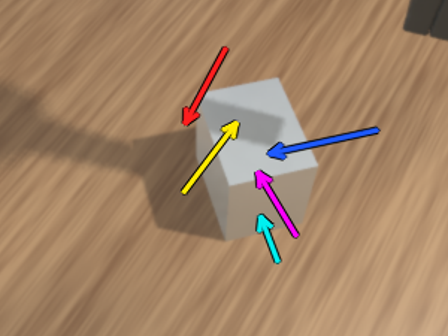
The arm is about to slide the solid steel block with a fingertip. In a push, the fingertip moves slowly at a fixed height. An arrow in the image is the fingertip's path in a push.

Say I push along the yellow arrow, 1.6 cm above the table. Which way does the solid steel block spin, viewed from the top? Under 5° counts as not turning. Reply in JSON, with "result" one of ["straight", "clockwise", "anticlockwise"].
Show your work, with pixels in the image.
The push goes from (184, 191) to (235, 123).
In the image, it goes mostly up.
The center of mass is at (251, 161). Projected to the push's height, it's at (250, 170).
The push's line passes left of the center of mass.
Pushing up, left of the center of mass, turns it clockwise.
Answer: {"result": "clockwise"}
